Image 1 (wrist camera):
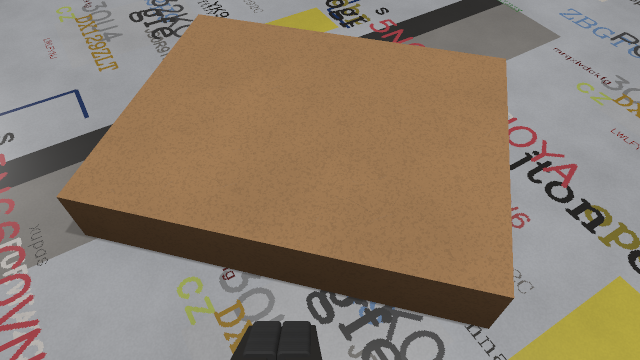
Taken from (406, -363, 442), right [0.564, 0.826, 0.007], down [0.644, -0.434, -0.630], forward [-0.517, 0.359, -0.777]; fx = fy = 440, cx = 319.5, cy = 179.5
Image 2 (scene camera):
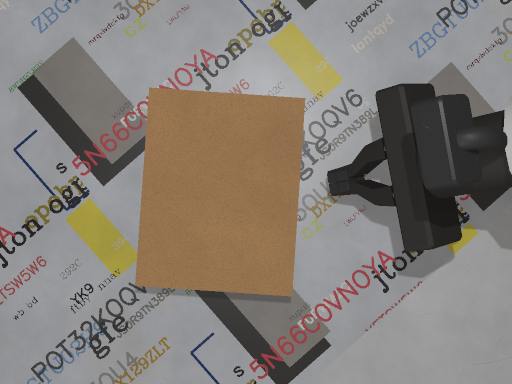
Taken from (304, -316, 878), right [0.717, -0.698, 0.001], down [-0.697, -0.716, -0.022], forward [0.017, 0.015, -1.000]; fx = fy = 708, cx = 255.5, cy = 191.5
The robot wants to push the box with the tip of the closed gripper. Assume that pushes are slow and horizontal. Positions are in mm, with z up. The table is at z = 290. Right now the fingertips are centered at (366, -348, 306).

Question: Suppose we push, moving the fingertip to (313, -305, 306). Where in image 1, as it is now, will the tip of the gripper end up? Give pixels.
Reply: (305, 181)

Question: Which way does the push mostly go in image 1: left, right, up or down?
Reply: up

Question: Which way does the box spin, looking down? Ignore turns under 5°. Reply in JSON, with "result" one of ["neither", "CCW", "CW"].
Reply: {"result": "neither"}

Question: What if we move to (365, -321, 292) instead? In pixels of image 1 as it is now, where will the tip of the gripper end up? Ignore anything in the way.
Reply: (348, 323)
